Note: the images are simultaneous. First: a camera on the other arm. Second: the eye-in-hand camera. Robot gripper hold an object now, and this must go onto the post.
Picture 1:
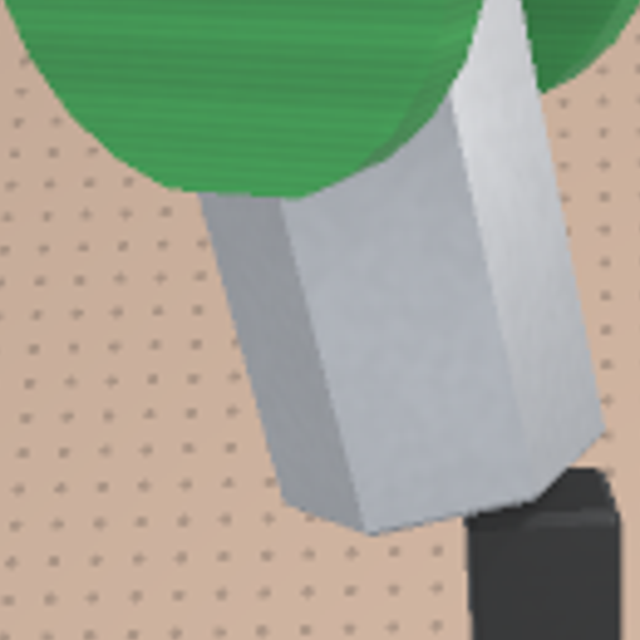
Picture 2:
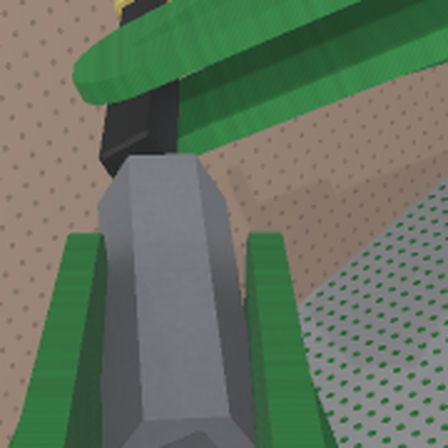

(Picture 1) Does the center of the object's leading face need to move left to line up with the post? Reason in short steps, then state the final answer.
Leading end at (446, 473), post at (539, 490)
Gap along the axis ≈ 1.2 mm
Pushed straight on, it lands at (447, 501)
Its miss has a component of 92.1 px left
Scale that way ≈ 23.79 px/mm
Offset = 92.1 / 23.79 = 3.9 mm
So: No
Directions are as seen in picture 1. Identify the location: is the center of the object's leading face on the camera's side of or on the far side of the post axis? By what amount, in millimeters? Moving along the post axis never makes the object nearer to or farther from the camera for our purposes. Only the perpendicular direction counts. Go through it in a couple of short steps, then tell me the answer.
Picture 1: leading end at (446, 473), post at (539, 490)
Picture 2: leading end at (161, 199), post at (138, 168)
Let g be the gap along the axis, d the offset away from picture 1's camera, and s the offset to the right in picture 1
s ≈ -3.9 mm
In picture 1 it looks 0.9 mm out along the axis: 0.94 g + 0.33 d + 0.01 s = 0.9
In picture 2 it looks 2.8 mm across the axis (right is positive): -0.84 d - 0.54 s = 2.8
Solving: g = 1.3 mm, d = -0.8 mm
So: Camera's side, 0.8 mm
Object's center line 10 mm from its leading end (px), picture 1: (389, 233)
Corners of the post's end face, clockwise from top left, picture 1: (471, 473), (596, 466), (610, 508), (479, 516)
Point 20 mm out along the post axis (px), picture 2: (129, 266)
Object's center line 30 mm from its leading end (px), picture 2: (180, 406)
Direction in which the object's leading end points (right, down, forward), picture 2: [-0.07, -0.67, 0.74]
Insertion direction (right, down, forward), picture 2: [0.01, -0.56, 0.83]
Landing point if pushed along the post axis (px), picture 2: (162, 194)
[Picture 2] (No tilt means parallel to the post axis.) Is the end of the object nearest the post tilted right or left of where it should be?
left
